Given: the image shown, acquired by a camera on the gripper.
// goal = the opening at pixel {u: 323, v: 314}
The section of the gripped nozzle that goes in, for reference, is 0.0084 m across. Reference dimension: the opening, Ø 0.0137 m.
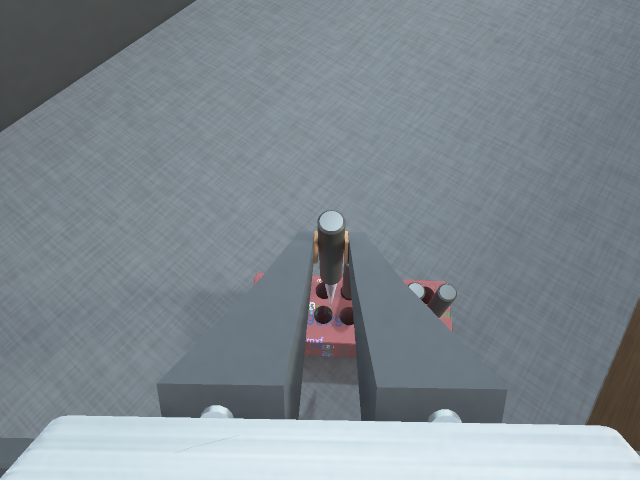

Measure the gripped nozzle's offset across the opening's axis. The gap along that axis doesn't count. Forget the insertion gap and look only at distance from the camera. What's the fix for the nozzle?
Move it away from the camera.
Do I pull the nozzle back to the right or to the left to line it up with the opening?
left
